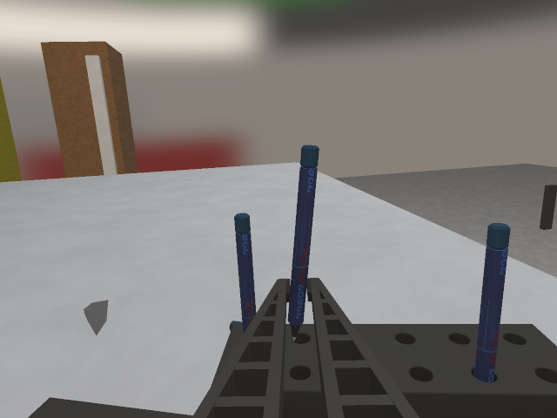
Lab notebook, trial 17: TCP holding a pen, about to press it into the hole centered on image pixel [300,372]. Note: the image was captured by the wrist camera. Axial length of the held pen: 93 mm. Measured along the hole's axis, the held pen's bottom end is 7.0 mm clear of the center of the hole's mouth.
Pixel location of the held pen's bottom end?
(293, 340)
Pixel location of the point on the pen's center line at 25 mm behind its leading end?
(297, 293)
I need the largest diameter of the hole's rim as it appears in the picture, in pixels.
21
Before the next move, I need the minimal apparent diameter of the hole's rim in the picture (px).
14
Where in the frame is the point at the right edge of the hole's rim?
(310, 371)
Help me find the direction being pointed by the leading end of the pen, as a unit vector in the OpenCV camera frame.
[-0.06, 0.97, 0.24]
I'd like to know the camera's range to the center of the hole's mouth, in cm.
17.9 cm
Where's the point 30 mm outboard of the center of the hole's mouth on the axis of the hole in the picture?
(297, 311)
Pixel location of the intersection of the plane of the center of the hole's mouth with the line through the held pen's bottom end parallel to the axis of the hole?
(294, 353)
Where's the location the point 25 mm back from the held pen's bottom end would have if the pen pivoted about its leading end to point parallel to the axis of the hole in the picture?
(291, 293)
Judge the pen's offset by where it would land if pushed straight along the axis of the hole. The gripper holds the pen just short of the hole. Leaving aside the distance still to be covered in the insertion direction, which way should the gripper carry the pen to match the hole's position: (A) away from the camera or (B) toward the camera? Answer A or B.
B
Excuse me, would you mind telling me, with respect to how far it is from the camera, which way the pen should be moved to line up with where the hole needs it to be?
Nearer the camera
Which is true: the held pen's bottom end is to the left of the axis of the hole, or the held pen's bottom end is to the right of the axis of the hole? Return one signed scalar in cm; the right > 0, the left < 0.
-0.23
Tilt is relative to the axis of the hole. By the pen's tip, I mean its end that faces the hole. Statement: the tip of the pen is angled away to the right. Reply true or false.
false
